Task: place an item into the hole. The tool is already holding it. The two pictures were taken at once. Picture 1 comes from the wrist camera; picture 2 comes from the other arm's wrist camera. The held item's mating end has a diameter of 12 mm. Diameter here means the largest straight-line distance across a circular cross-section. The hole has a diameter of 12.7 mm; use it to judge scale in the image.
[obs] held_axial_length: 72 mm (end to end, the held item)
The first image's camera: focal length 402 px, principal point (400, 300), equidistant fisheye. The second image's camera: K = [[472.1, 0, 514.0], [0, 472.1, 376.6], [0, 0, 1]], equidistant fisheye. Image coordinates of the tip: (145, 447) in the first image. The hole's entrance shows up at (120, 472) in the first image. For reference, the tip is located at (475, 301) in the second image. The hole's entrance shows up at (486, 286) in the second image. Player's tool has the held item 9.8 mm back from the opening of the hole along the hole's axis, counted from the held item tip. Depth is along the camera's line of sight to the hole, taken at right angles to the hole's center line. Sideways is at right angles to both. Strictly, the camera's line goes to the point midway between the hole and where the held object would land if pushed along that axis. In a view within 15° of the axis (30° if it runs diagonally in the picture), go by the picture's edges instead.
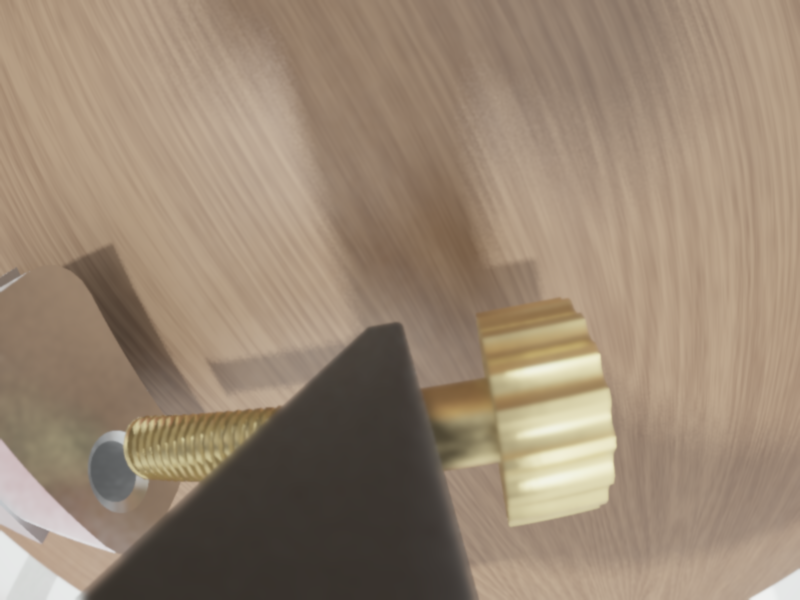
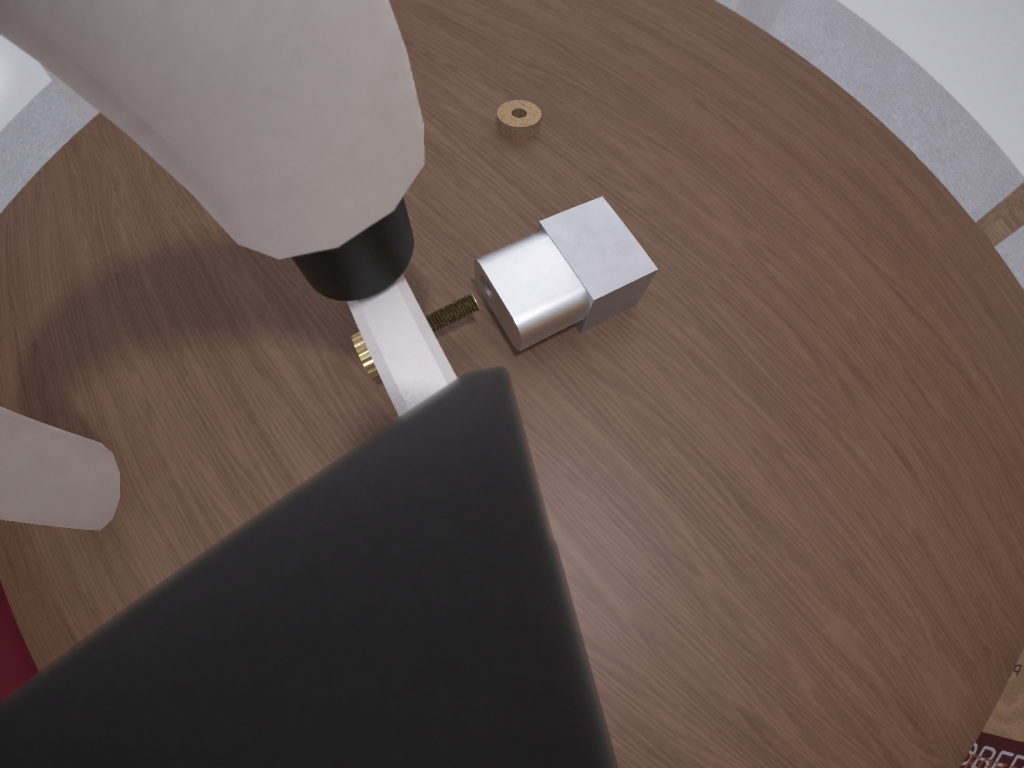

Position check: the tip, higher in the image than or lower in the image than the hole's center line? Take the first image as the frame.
higher
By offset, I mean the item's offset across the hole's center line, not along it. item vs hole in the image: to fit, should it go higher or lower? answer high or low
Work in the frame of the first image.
low
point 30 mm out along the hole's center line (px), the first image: (236, 478)
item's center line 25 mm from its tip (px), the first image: (254, 446)
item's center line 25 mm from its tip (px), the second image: (436, 320)
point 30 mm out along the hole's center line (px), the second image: (440, 308)
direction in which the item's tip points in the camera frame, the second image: [0.87, -0.45, 0.18]
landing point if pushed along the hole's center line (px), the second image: (490, 294)
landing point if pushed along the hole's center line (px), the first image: (114, 446)
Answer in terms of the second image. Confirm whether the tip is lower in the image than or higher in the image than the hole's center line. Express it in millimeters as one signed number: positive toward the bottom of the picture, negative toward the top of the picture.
5.2
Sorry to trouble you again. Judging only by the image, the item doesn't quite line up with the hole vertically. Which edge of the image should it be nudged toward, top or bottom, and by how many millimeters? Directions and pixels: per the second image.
Top, 5.2 mm
